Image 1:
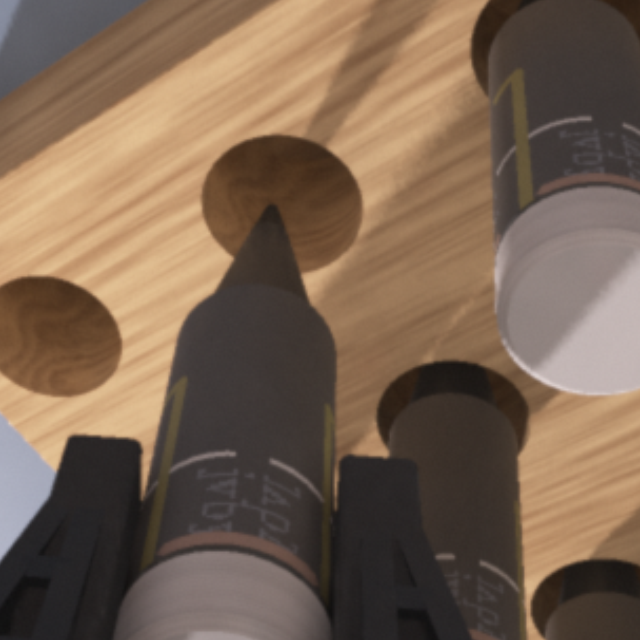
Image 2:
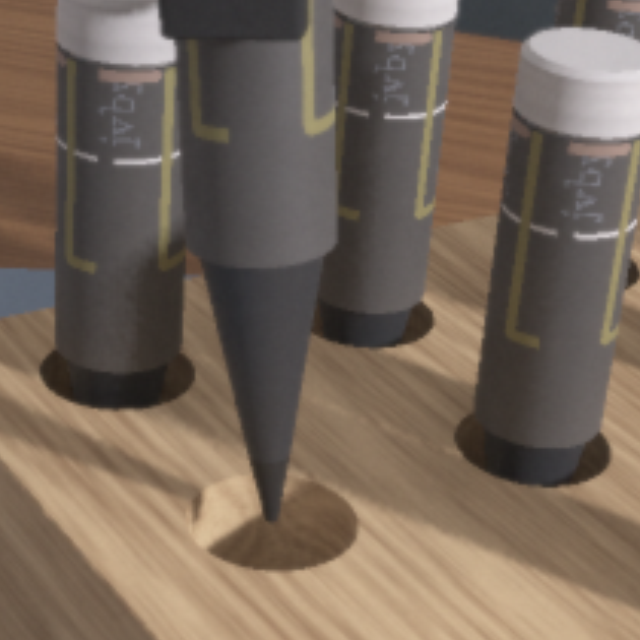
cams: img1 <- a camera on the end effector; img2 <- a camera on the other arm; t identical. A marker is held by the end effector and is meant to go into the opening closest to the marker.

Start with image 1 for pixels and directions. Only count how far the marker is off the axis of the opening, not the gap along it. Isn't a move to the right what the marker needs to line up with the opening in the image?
Yes

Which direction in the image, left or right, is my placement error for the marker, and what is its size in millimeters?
Left, 1.2 mm

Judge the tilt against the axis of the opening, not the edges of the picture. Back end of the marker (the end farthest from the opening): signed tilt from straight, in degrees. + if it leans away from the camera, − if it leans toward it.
-6°

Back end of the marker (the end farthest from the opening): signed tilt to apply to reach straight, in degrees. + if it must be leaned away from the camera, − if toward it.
6°

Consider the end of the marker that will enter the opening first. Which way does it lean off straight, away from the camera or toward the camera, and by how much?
Away from the camera, 6°

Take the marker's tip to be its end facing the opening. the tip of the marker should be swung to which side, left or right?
right
